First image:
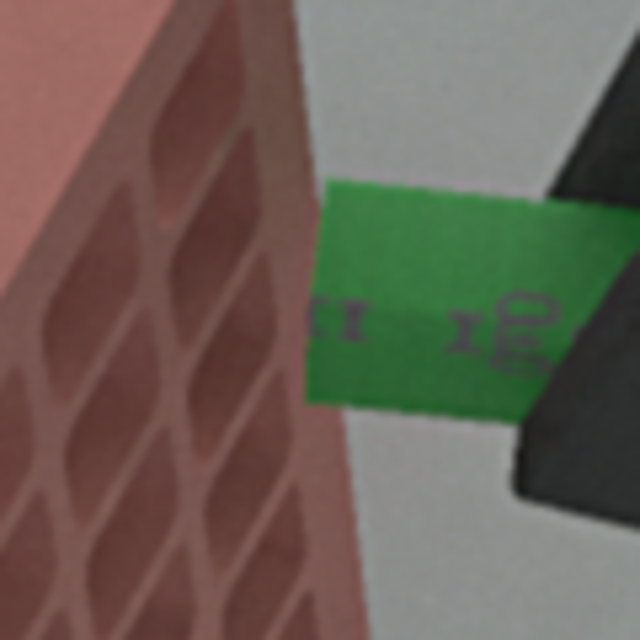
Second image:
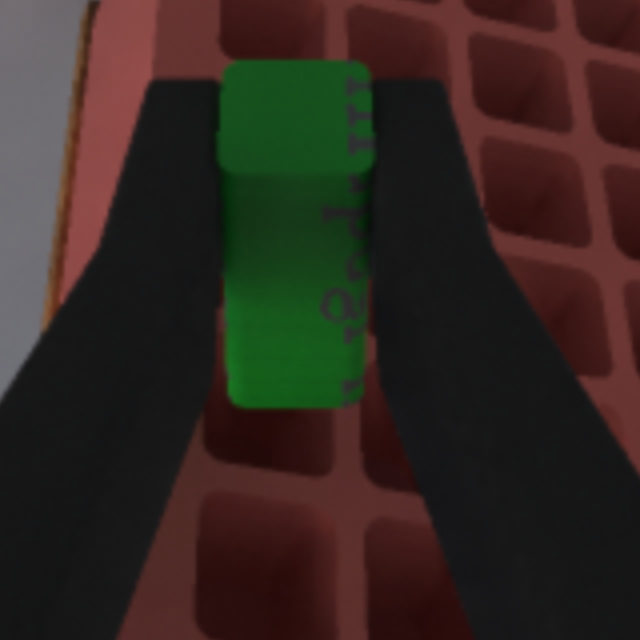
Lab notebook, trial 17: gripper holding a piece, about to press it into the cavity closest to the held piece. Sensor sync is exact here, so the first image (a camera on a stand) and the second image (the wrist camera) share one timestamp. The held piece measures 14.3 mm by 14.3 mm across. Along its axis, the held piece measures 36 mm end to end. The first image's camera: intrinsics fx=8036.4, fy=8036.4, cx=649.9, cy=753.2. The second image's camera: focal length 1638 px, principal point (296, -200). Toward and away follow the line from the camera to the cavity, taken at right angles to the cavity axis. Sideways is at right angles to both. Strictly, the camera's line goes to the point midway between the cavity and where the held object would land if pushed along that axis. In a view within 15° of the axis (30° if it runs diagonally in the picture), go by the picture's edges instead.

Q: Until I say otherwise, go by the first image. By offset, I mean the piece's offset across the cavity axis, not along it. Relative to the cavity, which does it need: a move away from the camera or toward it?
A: toward

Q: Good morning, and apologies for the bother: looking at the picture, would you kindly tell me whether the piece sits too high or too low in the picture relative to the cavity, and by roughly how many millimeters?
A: Too low, by 0.9 mm

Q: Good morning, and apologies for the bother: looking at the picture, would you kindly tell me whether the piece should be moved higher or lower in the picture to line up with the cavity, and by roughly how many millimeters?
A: Higher, by 0.9 mm

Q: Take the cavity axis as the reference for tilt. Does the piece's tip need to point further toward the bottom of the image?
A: No

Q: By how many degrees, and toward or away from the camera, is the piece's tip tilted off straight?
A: 13 degrees, toward the camera.
